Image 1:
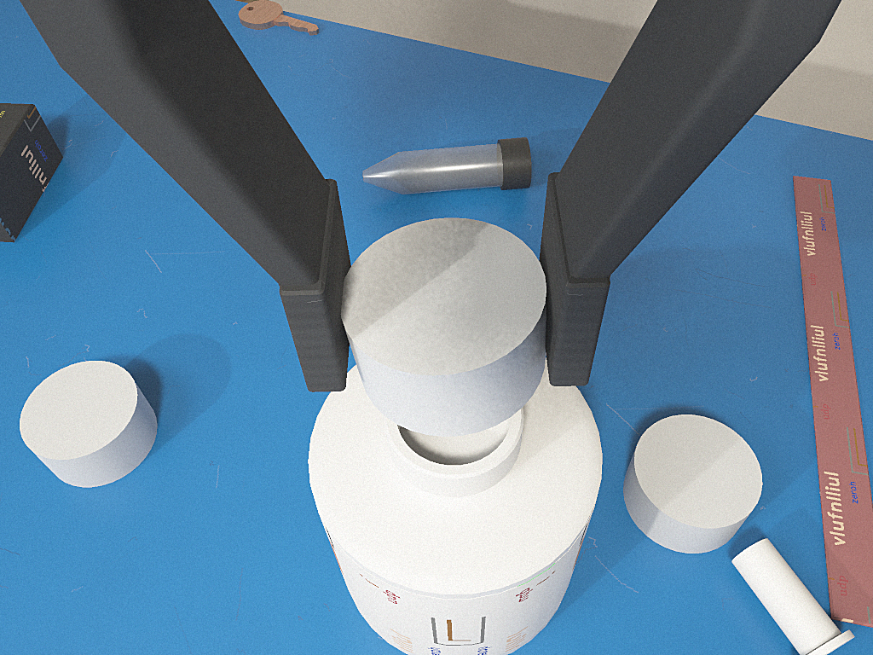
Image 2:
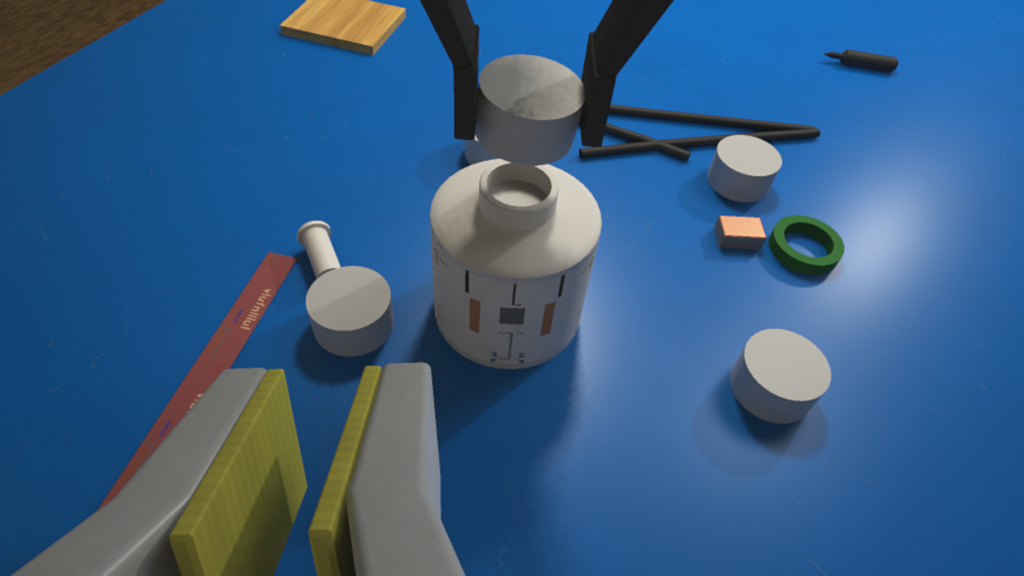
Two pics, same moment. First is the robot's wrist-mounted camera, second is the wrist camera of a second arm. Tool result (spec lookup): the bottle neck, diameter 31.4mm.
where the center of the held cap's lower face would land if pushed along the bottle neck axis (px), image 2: (519, 182)
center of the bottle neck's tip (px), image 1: (453, 413)
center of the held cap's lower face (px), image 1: (451, 356)
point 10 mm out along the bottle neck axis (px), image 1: (453, 389)

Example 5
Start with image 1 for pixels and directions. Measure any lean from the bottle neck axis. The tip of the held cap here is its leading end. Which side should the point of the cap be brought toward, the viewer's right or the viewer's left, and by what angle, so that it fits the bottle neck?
The viewer's left, 4°

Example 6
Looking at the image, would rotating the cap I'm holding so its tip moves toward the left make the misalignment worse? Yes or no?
No
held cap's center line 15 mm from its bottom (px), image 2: (530, 97)
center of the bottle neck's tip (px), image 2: (519, 183)
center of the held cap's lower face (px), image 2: (523, 132)
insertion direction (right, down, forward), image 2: [-0.06, 0.64, 0.77]
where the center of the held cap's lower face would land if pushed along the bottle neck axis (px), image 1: (453, 416)
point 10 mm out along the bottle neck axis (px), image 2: (521, 163)
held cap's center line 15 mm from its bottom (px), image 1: (444, 307)

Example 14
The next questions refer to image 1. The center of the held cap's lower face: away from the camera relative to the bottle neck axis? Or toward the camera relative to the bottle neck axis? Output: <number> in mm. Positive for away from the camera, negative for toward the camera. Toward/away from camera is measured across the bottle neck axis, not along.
-1
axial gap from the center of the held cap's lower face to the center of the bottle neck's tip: 24 mm
